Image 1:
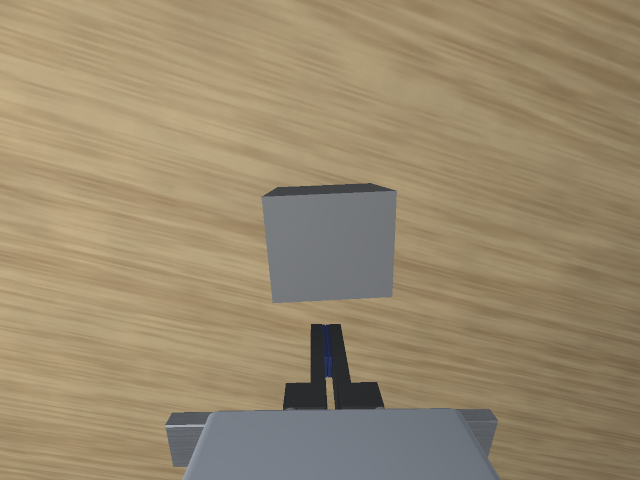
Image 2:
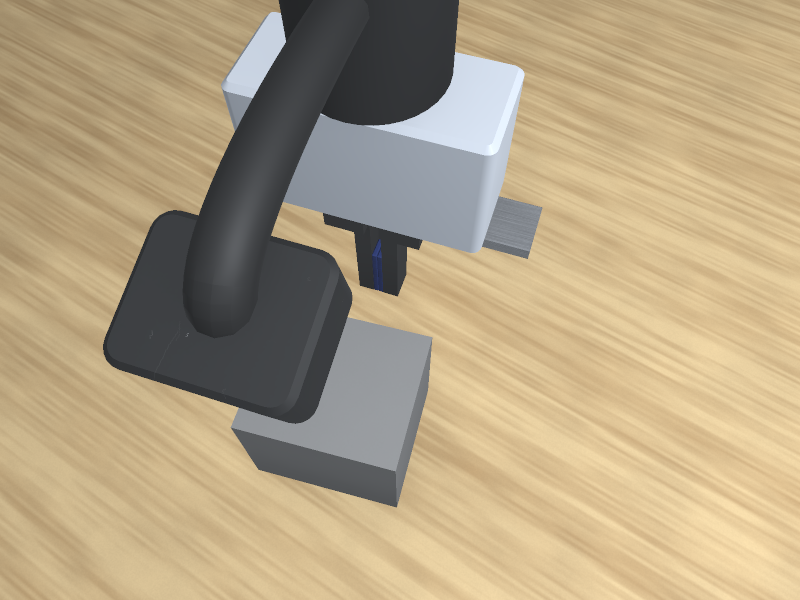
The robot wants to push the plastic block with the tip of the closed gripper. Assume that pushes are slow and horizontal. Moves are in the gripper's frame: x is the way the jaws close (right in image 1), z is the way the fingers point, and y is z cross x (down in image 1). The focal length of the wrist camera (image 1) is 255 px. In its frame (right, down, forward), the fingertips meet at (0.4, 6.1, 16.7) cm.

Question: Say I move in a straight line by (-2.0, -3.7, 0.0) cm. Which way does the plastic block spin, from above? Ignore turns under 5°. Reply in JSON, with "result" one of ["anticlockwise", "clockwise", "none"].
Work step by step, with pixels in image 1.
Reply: The push goes from (325, 332) to (293, 280).
In image 1, it goes mostly up.
The center of mass is at (327, 235). Projected to the push's height, it's at (330, 246).
The push's line passes left of the center of mass.
Pushing up, left of the center of mass, turns it clockwise.
Answer: {"result": "clockwise"}
